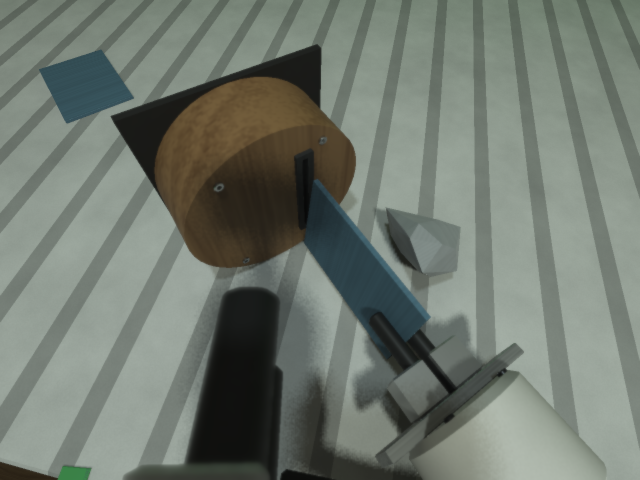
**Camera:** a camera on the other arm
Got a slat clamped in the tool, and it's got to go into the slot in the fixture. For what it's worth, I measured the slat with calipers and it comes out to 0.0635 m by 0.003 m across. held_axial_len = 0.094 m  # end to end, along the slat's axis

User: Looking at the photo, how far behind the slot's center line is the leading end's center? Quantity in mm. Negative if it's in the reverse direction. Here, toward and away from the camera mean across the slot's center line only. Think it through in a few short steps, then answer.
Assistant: Leading end at (309, 214), slot at (306, 196)
Gap along the axis ≈ 5.5 mm
Pushed straight in, it lands at (305, 208)
Its miss has a component of 9.2 px away from the viewer
Scale that way ≈ 0.82 px/mm
Offset = 9.2 / 0.82 = 11.2 mm
Final answer: +11.2

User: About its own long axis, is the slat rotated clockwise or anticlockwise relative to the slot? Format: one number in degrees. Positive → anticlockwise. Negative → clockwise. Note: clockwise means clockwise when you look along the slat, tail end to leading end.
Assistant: -7

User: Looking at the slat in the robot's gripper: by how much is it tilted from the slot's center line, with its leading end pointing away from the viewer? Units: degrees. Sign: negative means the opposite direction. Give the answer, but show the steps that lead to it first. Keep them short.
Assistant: If it were straight, the slat would be seen about 61° from end-on
It's seen about 61° from end-on
Its tail end leans 61 - 61 = 0°
Final answer: 0

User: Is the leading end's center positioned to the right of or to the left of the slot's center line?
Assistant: Left

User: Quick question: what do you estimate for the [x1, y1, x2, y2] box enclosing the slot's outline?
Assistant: [302, 158, 309, 225]

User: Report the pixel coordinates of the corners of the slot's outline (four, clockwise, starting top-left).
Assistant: (302, 160), (308, 158), (309, 223), (305, 225)

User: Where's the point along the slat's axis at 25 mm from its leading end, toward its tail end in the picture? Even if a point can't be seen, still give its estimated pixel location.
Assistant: (331, 243)

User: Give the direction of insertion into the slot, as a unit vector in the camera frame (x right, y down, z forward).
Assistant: [-0.54, -0.73, 0.42]

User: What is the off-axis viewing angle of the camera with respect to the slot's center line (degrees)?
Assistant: 58

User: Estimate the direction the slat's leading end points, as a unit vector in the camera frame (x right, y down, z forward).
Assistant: [-0.54, -0.73, 0.42]

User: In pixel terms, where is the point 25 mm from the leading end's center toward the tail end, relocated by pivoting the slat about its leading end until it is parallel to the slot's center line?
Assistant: (331, 243)
